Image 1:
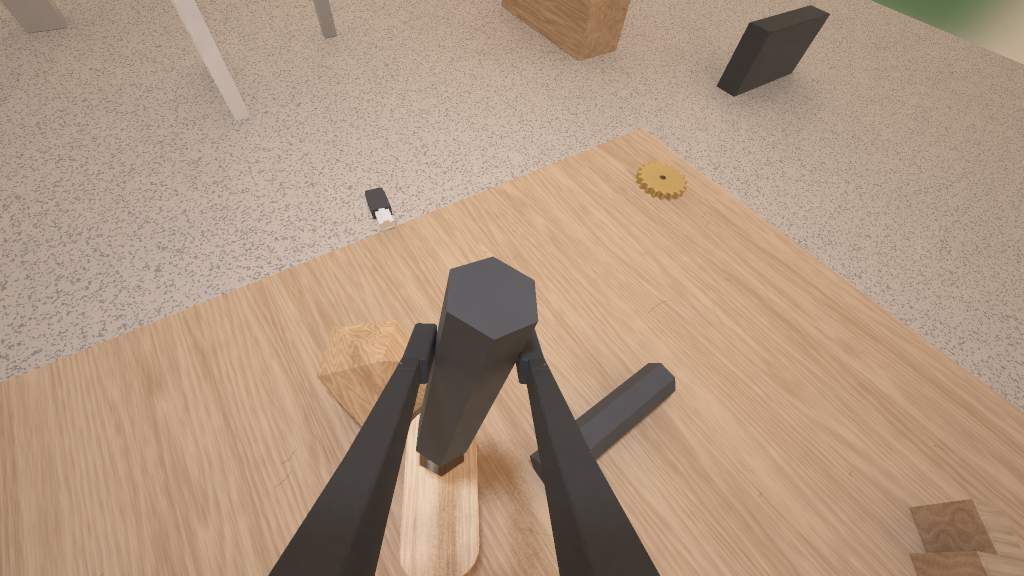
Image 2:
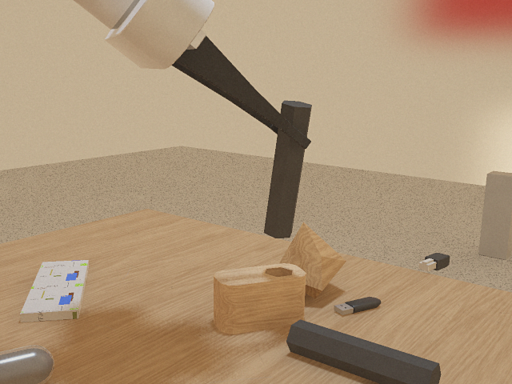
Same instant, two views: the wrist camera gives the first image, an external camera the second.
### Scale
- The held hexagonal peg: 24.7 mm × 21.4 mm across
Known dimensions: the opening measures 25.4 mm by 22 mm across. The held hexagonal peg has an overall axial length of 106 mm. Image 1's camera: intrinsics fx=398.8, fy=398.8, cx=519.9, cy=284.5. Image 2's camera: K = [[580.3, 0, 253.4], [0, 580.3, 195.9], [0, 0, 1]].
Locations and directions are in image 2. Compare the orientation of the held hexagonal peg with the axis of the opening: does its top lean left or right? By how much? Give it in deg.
6 degrees right

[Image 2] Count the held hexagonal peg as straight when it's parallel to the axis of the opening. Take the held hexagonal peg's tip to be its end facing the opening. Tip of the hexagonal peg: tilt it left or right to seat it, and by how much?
Right by 6°

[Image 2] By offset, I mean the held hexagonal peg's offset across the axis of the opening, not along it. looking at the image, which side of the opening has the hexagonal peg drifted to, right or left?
left

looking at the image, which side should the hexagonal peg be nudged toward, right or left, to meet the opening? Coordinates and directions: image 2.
right

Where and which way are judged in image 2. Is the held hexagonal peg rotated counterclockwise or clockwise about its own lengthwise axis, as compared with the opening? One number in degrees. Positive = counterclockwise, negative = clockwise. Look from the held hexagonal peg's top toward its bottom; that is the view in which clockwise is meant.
-3

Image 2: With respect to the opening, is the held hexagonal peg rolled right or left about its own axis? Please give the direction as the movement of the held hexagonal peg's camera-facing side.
left

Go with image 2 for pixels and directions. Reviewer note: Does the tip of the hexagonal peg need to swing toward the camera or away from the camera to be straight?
The tip needs to swing 7° toward the camera.

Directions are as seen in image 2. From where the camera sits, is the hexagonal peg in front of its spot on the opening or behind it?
in front

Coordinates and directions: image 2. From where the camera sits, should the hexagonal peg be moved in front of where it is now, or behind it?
behind
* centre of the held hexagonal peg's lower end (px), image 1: [442, 436]
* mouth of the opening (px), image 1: [441, 449]
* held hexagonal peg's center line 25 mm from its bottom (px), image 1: [449, 416]
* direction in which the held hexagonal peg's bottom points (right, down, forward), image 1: [-0.26, 0.61, 0.75]
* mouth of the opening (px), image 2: [278, 271]
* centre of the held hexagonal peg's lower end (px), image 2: [277, 232]
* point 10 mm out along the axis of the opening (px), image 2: [279, 259]
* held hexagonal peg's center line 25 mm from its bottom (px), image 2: [282, 204]
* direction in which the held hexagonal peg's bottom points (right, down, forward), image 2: [-0.12, 0.93, 0.34]
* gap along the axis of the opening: 34 mm
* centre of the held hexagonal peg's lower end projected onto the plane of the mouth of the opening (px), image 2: [276, 272]
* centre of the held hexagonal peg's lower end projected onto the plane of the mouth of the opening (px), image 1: [445, 454]

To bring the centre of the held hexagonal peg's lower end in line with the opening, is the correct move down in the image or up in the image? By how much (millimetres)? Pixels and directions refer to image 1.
3 mm up

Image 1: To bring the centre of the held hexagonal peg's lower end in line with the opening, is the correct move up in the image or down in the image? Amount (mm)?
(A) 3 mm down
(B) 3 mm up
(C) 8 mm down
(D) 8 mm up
B
